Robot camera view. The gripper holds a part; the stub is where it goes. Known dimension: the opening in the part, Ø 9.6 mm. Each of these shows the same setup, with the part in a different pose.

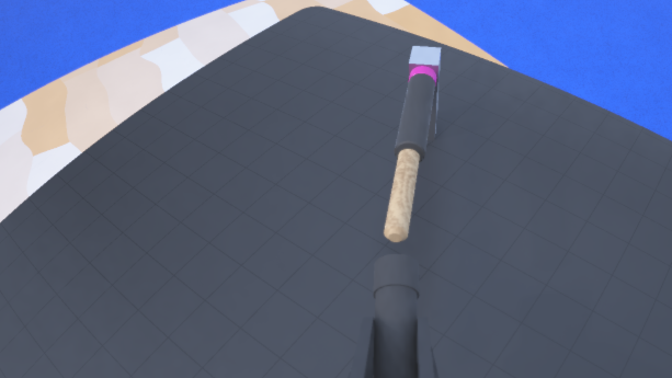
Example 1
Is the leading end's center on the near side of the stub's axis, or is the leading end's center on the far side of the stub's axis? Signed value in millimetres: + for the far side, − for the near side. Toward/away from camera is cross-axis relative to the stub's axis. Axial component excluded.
0.5
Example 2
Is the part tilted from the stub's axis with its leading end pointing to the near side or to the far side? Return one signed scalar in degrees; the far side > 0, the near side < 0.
-5.0
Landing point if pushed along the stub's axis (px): (400, 239)
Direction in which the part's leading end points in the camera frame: [-0.01, -0.87, 0.49]

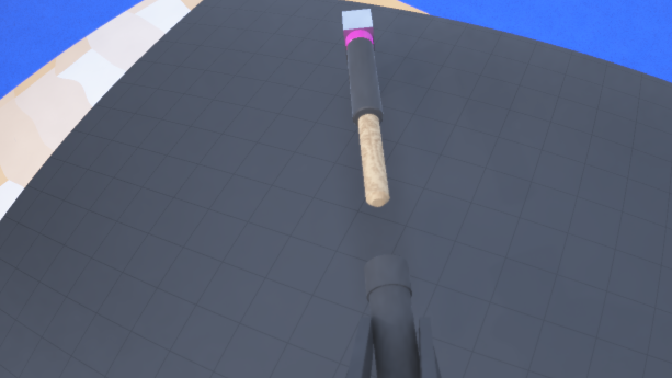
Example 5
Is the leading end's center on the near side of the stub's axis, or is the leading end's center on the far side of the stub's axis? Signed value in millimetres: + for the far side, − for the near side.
4.2
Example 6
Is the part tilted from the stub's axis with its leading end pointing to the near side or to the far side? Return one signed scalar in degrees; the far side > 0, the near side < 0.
2.0
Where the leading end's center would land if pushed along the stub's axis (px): (378, 209)
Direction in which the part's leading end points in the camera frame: [-0.13, -0.85, 0.52]

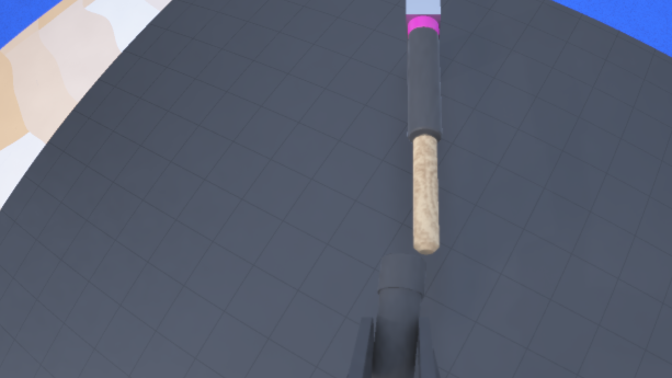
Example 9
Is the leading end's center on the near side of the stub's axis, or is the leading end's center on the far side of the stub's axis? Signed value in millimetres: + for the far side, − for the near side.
1.4
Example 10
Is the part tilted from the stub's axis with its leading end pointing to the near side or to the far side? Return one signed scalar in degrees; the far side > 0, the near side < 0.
0.5
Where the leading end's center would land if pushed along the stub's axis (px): (404, 253)
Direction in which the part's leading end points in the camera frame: [0.09, -0.94, 0.32]

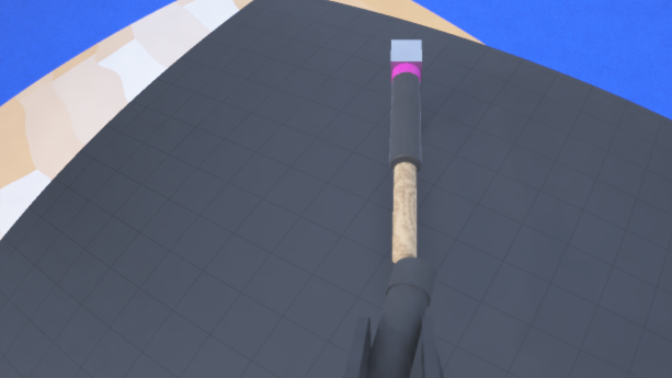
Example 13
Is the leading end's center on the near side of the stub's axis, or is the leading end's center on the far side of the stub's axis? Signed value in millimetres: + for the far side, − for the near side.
1.3
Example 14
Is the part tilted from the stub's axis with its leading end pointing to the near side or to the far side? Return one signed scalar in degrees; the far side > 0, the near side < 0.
8.6
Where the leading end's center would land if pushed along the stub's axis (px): (415, 266)
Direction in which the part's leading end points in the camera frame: [0.20, -0.77, 0.60]

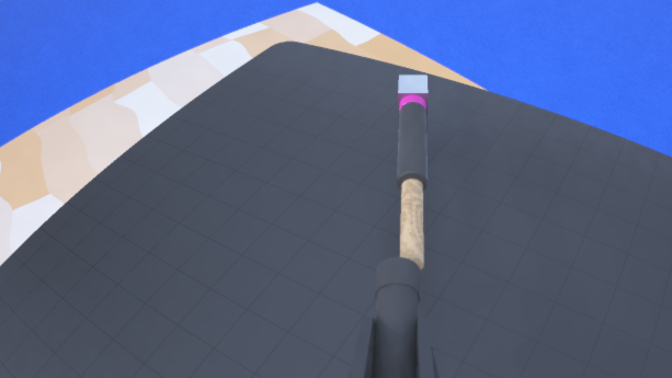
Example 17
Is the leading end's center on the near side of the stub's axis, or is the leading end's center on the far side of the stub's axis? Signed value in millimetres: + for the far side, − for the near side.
-1.0
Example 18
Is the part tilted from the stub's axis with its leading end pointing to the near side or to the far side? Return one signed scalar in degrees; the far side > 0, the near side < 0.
1.3
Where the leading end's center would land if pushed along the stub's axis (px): (398, 267)
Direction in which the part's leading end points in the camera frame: [0.01, -0.77, 0.63]

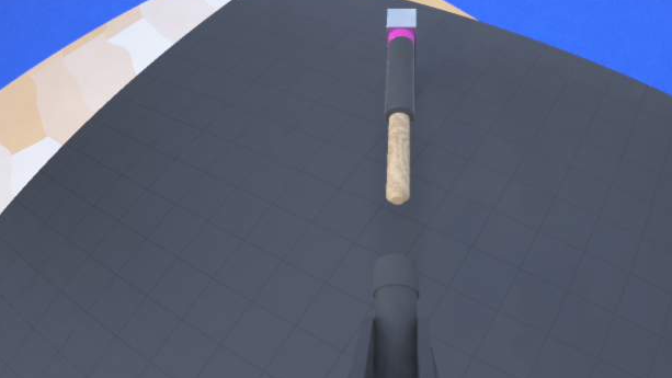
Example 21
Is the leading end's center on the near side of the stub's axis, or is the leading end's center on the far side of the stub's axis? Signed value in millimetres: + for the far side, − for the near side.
0.0
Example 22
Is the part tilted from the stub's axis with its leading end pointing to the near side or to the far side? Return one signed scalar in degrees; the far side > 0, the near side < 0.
0.0
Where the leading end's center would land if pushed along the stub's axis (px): (397, 200)
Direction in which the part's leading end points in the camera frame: [-0.01, -0.87, 0.49]
